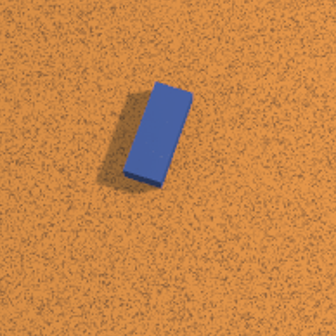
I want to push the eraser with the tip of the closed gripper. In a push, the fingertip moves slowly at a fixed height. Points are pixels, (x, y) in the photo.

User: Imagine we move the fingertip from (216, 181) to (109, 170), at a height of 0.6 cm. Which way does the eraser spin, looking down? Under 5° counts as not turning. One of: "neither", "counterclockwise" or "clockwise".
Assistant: clockwise
